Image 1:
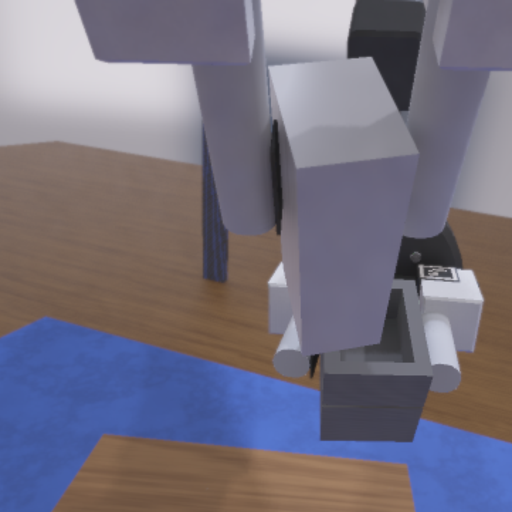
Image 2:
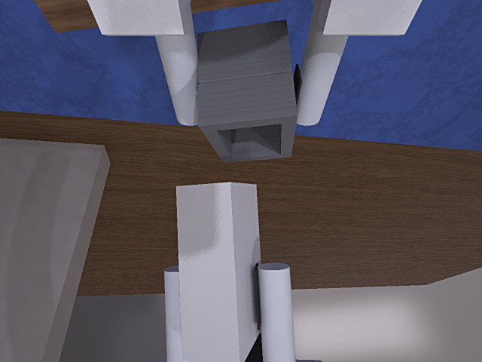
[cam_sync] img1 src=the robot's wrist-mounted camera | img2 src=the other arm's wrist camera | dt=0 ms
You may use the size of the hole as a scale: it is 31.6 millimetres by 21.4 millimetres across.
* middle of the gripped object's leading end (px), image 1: (328, 303)
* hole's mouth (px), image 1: (373, 322)
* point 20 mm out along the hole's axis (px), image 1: (381, 272)
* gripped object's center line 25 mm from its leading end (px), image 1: (331, 239)
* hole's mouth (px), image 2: (252, 144)
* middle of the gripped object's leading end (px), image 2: (220, 185)
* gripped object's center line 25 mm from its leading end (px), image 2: (223, 249)
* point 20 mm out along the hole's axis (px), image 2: (256, 196)
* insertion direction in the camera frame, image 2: [-0.05, -0.97, 0.25]
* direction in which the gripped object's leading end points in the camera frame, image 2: [-0.05, -1.00, 0.08]
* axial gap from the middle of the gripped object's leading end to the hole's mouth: 14 mm
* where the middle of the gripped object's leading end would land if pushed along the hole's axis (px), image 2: (219, 153)
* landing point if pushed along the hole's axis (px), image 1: (326, 336)

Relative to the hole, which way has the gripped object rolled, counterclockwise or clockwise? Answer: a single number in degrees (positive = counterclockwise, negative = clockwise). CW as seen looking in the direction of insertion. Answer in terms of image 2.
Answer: 12

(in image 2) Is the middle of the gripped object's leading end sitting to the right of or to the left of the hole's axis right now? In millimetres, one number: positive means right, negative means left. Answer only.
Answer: -13

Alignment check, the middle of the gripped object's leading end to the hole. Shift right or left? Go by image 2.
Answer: right

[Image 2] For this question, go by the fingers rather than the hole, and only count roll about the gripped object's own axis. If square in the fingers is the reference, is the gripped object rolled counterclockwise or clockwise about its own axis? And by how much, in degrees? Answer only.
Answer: counterclockwise, 12°

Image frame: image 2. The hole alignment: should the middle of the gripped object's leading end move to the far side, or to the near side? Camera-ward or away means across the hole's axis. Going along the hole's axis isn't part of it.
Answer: near side

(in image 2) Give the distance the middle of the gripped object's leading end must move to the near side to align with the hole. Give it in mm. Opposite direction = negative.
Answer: 8

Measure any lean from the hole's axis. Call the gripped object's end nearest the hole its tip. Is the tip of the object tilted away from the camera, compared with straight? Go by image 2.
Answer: No

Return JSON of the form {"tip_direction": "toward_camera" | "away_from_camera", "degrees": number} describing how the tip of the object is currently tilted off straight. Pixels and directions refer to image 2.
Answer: {"tip_direction": "toward_camera", "degrees": 10}

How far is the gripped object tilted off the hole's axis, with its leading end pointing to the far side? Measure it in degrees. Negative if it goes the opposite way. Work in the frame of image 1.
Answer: 10

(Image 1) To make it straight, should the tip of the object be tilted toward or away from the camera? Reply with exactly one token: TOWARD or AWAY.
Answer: TOWARD
